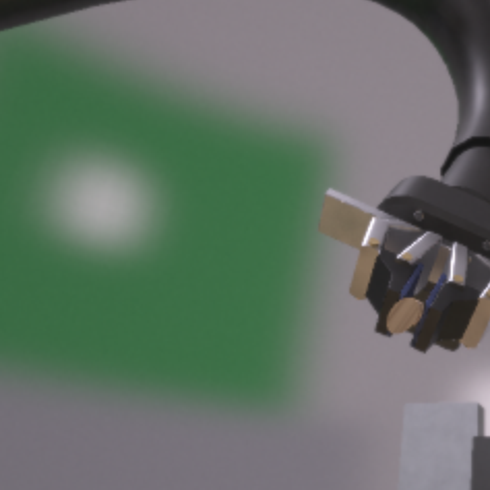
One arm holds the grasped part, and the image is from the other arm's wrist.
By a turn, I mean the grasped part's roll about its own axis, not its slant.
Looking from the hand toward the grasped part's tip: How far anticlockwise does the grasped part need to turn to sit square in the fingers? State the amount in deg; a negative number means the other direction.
-12
